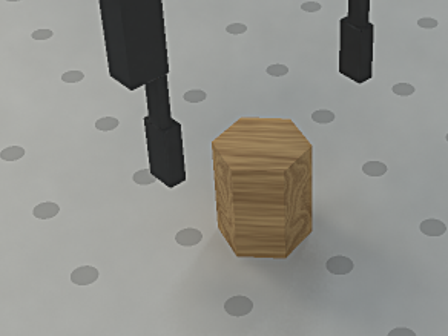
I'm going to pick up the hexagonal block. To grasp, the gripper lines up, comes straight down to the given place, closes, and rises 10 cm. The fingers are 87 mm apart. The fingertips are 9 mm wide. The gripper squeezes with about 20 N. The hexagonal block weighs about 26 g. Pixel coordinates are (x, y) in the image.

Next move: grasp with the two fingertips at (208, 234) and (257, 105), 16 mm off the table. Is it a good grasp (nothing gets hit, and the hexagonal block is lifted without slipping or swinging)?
No
